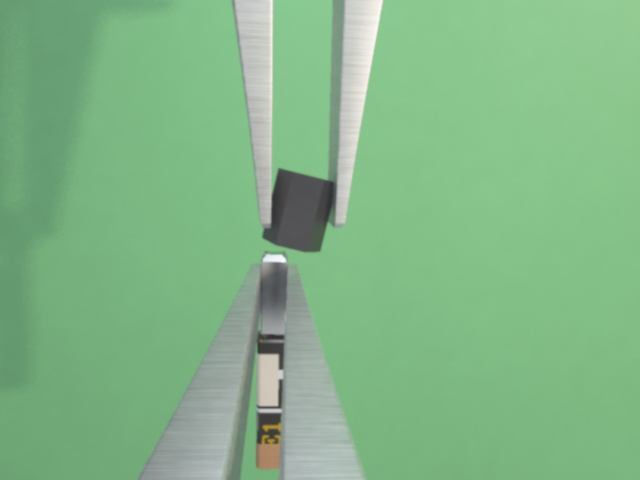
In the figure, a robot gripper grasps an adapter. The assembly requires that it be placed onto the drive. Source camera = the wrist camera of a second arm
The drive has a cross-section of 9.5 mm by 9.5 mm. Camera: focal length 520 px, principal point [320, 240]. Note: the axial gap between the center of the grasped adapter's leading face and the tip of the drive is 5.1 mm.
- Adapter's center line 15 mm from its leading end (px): [301, 202]
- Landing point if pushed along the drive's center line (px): [290, 259]
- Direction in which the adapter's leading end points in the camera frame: [-0.24, 0.96, 0.11]
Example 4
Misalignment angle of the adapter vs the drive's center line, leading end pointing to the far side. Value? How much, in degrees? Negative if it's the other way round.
-4
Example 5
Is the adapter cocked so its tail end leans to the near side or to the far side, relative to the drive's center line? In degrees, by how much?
4° to the far side
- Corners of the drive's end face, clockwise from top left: [264, 250], [285, 250], [285, 255], [263, 255]
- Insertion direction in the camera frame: [-0.03, 0.98, 0.20]
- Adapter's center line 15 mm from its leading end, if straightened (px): [291, 201]
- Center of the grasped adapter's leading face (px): [291, 245]
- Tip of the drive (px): [274, 253]
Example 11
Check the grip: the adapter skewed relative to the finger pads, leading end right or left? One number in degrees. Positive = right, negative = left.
-13
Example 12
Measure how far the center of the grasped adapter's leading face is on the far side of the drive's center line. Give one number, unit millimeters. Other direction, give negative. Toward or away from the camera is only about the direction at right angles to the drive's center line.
-9.7
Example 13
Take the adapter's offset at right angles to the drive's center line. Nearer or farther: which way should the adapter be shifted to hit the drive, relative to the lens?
Farther
